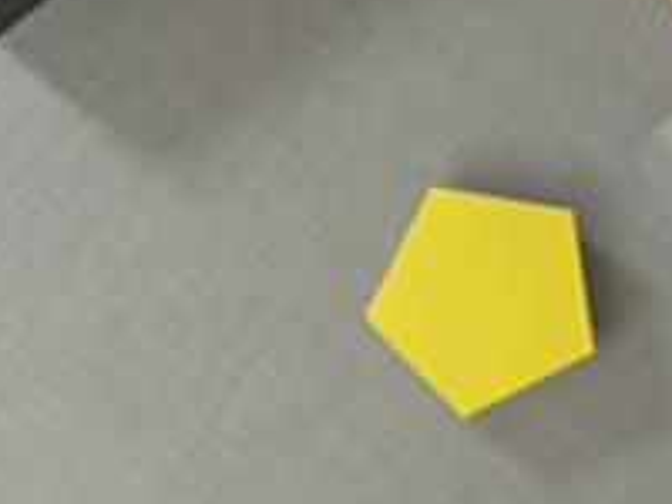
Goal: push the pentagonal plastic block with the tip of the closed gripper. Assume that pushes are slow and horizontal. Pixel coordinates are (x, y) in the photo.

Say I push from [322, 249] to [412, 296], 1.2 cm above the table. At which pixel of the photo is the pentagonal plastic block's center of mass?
[484, 300]

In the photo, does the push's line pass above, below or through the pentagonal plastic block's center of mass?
Below it

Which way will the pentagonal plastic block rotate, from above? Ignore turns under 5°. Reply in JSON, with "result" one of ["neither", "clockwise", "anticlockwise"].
{"result": "anticlockwise"}
